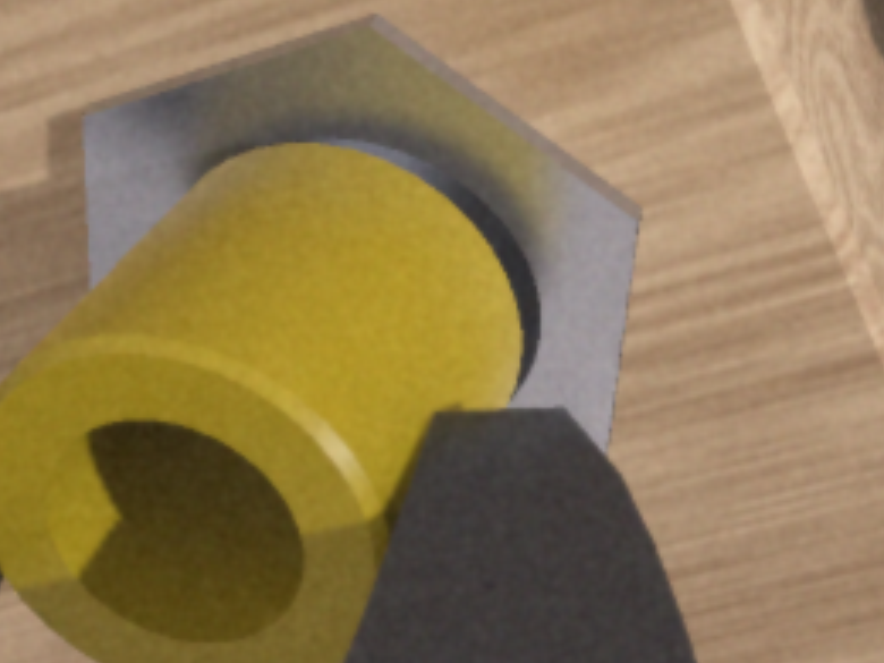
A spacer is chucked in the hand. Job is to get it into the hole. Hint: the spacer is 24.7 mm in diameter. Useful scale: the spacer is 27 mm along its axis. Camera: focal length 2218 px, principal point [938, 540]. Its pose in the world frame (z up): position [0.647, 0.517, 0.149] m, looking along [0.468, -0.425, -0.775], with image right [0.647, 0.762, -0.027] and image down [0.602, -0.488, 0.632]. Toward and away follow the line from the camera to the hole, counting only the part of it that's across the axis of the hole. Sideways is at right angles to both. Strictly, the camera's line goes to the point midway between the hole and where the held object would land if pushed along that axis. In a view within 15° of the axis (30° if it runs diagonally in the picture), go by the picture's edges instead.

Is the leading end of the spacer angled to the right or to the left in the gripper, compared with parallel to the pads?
Right
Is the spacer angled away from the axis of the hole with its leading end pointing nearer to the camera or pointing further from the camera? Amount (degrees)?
3° further
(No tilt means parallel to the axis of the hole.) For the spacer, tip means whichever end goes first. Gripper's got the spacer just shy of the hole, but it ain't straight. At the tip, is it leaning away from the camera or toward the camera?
Away
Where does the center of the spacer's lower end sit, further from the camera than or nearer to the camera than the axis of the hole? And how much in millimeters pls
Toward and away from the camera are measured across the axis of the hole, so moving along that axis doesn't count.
0.7 mm nearer
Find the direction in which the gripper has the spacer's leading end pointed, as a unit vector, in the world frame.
[0.14, 0.00, -0.99]
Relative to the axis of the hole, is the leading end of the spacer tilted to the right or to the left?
Right
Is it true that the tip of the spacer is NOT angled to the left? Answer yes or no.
yes
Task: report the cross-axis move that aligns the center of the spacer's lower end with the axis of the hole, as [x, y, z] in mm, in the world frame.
[0.9, -0.4, 0.0]
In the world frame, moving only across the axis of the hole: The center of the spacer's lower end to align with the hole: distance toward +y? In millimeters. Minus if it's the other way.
-0.4
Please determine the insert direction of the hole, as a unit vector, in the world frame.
[0.00, 0.00, -1.00]
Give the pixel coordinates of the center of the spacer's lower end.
[340, 316]
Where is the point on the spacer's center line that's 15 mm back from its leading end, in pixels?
[254, 429]
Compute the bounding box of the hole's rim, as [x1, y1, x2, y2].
[173, 138, 541, 447]
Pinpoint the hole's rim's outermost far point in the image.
[302, 430]
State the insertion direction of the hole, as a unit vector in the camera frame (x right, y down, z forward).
[0.03, -0.63, 0.77]
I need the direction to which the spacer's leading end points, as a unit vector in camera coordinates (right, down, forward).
[0.12, -0.54, 0.83]
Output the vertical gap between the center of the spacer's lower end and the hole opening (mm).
3.3
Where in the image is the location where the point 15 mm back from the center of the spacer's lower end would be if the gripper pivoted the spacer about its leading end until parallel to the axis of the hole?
[282, 452]
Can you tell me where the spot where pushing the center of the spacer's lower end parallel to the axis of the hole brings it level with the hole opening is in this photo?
[351, 289]
